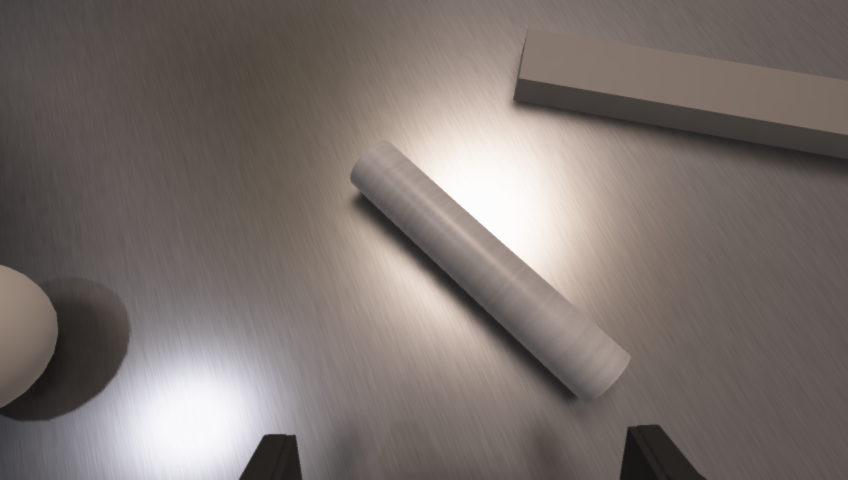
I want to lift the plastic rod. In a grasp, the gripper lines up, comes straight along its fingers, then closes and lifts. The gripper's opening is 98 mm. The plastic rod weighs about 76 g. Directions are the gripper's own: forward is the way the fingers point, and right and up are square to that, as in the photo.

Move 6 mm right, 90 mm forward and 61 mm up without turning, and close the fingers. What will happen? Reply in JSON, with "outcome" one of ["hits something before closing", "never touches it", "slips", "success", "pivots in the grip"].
{"outcome": "slips"}
